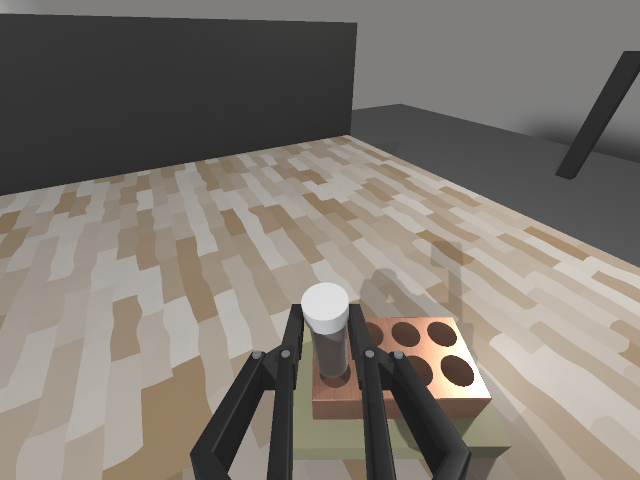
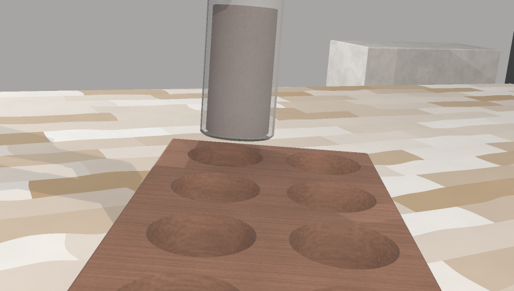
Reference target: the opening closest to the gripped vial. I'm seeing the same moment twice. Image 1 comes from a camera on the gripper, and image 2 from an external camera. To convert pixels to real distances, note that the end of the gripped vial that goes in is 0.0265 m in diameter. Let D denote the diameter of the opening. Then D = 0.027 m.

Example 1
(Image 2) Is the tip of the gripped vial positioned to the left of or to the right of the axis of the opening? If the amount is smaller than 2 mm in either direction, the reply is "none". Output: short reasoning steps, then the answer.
Lower end at [236, 135], opening at [225, 155]
Gap along the axis ≈ 7.1 mm
Pushed straight in, it lands at [235, 154]
Its miss has a component of 10.2 px to the right
Scale that way ≈ 2.78 px/mm
Offset = 10.2 / 2.78 = 3.7 mm
=> right
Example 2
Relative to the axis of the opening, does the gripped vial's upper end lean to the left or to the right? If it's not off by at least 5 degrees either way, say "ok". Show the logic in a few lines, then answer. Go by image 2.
Lower end at [236, 135]
30 mm back along its center line: [242, 51]
If it were straight, that would be at [242, 51]
The difference has a component of 0.4 px to the right
At about 2.88 px/mm, that's 0.4 / 2.88 = 0.1 mm
Its upper end leans asin(0.1 / 30) = 0° that way
=> ok
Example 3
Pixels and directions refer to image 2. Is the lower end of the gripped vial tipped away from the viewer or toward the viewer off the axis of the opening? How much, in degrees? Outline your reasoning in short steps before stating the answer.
If it were straight, the gripped vial would be seen about 76° from end-on
It's seen about 81° from end-on
Its upper end leans 81 - 76 = 5° away from the viewer, so its lower end points toward the viewer
=> 5 degrees toward
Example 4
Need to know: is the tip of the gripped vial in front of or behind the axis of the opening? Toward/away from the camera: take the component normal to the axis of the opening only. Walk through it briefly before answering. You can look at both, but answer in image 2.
Image 2: lower end at [236, 135], opening at [225, 155]
Image 1: lower end at [332, 362], opening at [334, 371]
Let g be the gap along the axis, d the offset away from image 2's camera, and s the offset to the right in image 2
s ≈ 3.7 mm
In image 2 it looks 7.4 mm out along the axis: 0.96 g + 0.28 d = 7.4
In image 1 it looks -2.7 mm across the axis (right is positive): -0.99 d - 0.17 s = -2.7
Solving: g = 7.1 mm, d = 2.1 mm
=> behind
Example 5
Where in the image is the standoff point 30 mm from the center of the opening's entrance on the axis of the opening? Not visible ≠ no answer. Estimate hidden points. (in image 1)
[336, 352]
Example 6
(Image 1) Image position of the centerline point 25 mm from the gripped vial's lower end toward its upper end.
[330, 346]
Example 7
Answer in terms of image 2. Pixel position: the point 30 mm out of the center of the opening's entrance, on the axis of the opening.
[230, 72]
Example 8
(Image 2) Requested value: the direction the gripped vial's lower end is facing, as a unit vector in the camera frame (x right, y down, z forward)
[-0.07, 0.98, 0.17]
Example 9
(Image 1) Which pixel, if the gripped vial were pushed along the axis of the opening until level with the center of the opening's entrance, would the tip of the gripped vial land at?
[332, 367]
